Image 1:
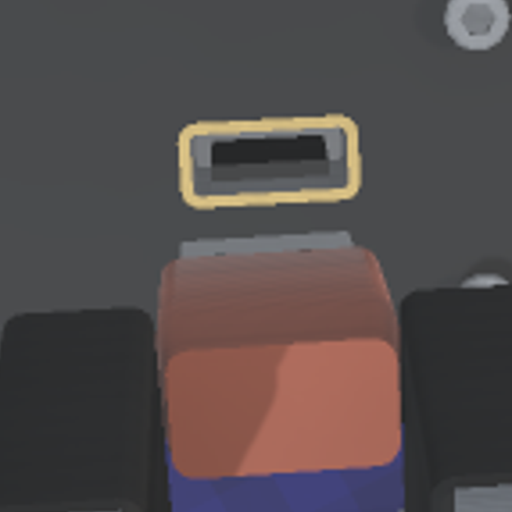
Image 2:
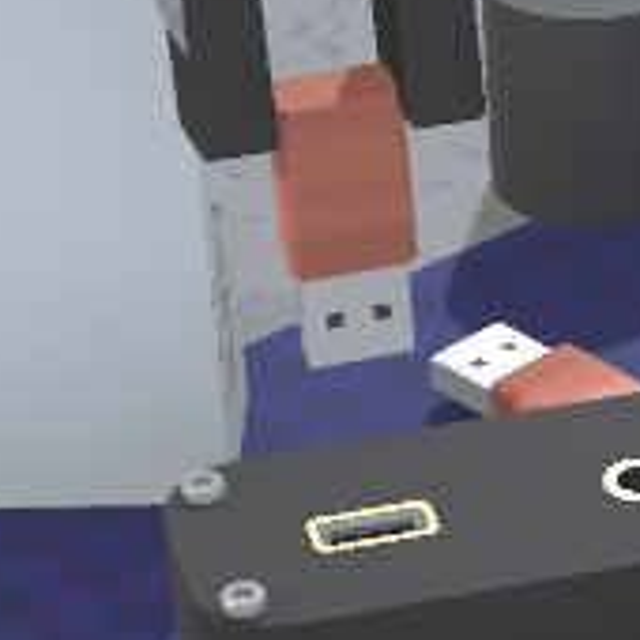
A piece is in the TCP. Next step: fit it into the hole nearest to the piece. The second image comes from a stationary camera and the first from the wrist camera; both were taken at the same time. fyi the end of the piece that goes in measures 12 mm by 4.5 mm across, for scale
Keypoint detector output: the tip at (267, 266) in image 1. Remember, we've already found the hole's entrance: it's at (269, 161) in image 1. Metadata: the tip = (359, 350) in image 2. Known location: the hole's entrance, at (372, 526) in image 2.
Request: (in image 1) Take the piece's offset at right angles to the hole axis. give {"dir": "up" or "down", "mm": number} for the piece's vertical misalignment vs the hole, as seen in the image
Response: {"dir": "down", "mm": 3.5}
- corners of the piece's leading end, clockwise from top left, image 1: (180, 241), (349, 230), (352, 290), (184, 301)
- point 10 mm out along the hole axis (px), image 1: (271, 187)
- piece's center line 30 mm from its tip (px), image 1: (282, 396)
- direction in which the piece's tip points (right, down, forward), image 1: [-0.09, -0.27, 0.96]
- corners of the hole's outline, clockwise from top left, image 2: (313, 523), (421, 505), (431, 529), (323, 547)
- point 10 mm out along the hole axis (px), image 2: (366, 451)
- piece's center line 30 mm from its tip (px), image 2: (334, 107)
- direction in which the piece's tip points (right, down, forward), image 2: [0.05, 0.76, 0.65]
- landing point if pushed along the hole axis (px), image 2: (371, 509)
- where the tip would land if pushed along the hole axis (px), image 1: (264, 203)
